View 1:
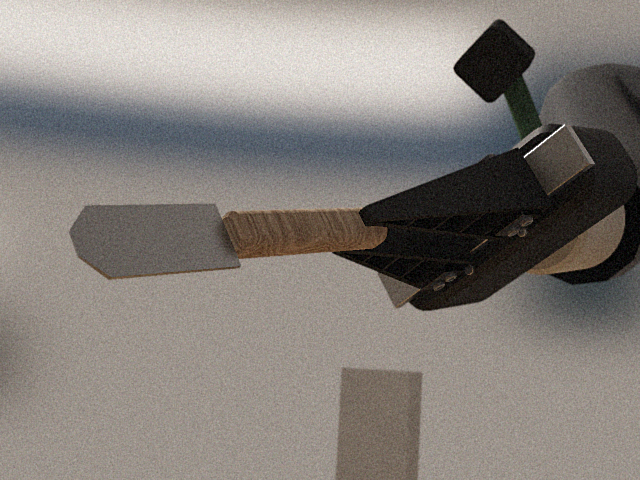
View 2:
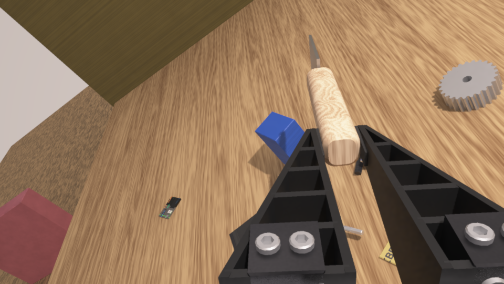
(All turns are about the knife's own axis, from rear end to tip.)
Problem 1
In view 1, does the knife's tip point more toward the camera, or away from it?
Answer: Toward
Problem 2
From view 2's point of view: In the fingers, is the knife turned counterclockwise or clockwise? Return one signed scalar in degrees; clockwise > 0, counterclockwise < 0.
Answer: -3
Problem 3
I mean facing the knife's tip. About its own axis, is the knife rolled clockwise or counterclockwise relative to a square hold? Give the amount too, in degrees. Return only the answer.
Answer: Clockwise, 3°
